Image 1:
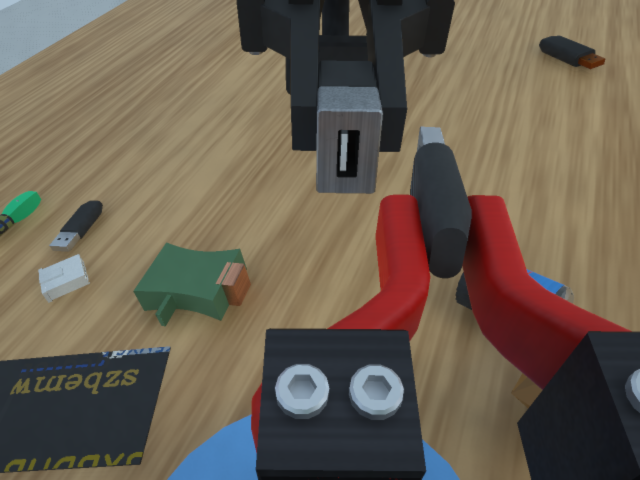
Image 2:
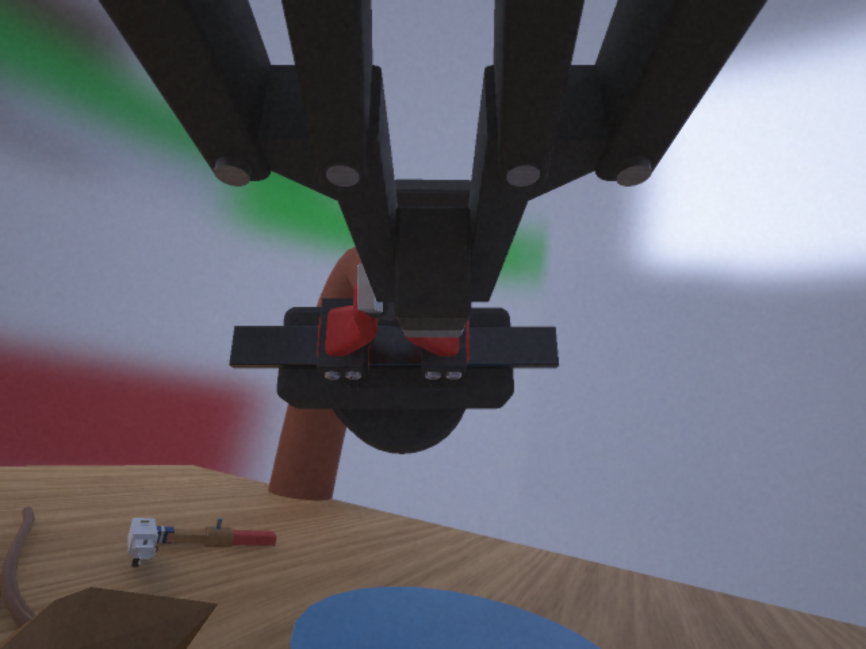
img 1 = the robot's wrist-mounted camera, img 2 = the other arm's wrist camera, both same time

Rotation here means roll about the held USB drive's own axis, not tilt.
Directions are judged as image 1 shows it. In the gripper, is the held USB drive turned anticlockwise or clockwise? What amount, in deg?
0°
